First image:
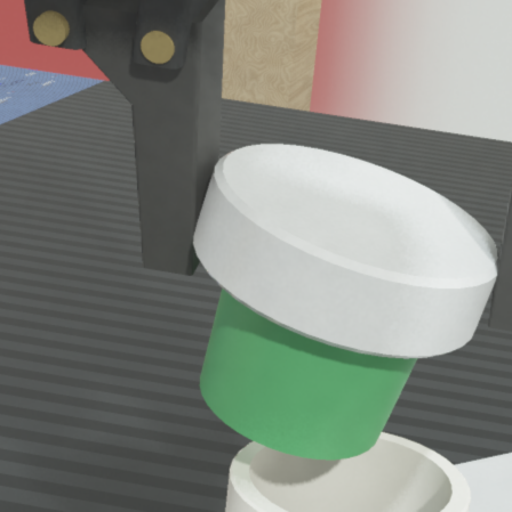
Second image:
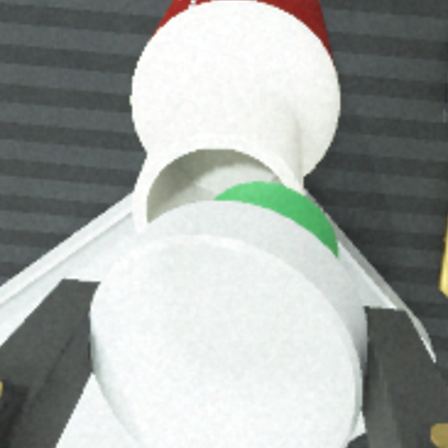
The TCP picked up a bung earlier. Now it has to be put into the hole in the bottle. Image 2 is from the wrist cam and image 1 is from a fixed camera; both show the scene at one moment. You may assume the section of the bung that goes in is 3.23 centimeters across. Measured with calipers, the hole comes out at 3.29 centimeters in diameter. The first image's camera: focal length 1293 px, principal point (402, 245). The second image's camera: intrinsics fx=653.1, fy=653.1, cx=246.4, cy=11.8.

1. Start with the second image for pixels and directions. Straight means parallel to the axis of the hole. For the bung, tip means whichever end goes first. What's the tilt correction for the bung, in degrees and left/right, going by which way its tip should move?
13° left
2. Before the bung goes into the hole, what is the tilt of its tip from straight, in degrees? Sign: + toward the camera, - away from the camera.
-4°
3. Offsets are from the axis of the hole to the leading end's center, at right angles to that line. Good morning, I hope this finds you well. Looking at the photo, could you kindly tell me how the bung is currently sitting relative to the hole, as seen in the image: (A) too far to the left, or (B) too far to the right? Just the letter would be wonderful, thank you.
B
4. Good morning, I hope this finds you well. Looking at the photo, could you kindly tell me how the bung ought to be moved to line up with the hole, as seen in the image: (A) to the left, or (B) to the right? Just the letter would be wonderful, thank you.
A
